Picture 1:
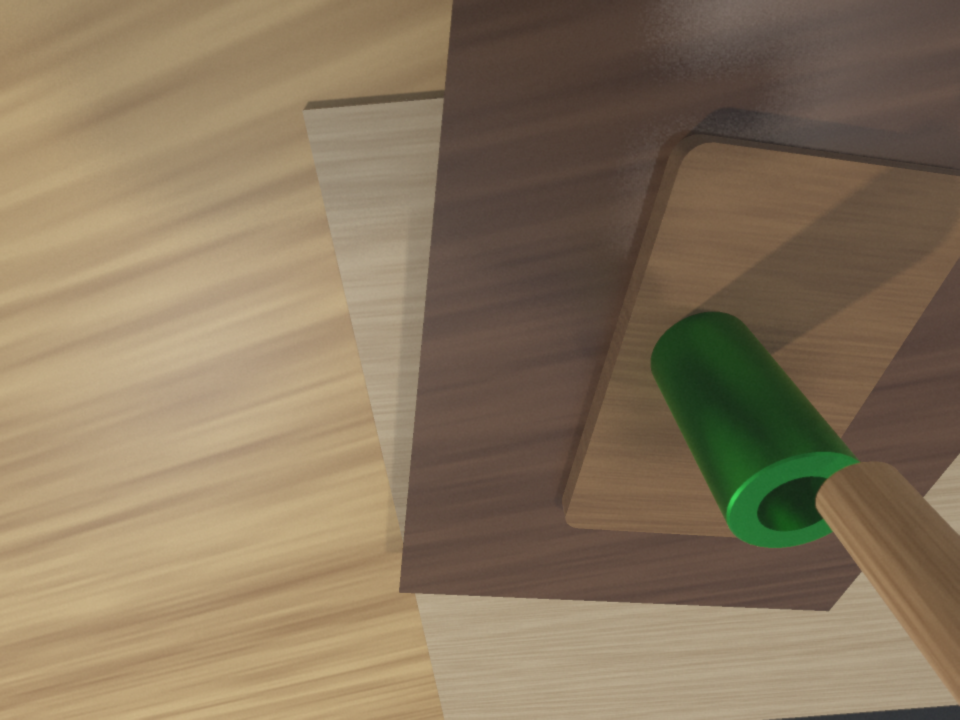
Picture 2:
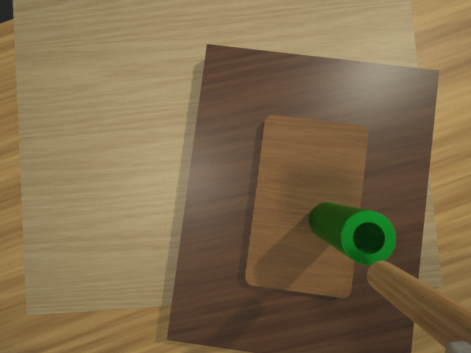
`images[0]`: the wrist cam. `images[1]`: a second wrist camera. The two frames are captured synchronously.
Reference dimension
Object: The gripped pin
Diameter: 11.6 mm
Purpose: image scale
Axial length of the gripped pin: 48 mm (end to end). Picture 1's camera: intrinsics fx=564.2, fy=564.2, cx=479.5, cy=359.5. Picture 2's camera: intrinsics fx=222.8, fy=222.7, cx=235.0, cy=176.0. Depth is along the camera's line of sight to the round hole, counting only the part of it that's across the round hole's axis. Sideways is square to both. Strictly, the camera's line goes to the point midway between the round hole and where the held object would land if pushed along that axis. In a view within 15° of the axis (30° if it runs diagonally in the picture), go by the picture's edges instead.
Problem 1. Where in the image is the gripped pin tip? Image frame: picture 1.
[854, 488]
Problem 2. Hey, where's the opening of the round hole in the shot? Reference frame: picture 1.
[798, 504]
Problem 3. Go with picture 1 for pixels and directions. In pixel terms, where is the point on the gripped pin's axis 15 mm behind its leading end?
[929, 578]
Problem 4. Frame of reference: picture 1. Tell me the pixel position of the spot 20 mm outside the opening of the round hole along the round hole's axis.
[871, 616]
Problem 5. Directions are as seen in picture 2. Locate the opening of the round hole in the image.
[369, 238]
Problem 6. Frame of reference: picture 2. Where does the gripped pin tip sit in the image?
[381, 275]
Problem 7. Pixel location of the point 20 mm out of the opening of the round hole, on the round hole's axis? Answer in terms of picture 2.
[403, 252]
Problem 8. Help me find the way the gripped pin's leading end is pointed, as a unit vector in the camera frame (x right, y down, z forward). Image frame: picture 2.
[0.03, 0.01, 1.00]
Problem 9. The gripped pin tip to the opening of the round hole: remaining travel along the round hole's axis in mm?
7.9 mm
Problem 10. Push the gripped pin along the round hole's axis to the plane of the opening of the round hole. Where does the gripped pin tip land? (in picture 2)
[369, 267]
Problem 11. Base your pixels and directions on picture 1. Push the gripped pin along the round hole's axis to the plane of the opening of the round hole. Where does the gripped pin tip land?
[824, 450]
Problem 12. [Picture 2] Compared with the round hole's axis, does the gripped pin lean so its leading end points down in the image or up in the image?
up
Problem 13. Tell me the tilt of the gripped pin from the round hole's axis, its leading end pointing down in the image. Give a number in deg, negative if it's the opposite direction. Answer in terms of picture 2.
-2
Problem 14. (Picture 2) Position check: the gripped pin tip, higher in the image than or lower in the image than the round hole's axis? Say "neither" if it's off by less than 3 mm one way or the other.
lower
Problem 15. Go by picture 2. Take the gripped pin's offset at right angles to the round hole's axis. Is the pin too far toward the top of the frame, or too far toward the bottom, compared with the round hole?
Too far toward the bottom
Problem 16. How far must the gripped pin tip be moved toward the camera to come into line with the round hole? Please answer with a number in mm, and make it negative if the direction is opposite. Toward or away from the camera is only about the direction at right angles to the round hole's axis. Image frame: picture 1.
-9.4
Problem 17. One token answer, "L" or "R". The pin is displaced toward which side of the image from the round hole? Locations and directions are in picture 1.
R
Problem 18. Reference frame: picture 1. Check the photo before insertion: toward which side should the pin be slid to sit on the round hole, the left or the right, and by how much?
The left, 8.1 mm
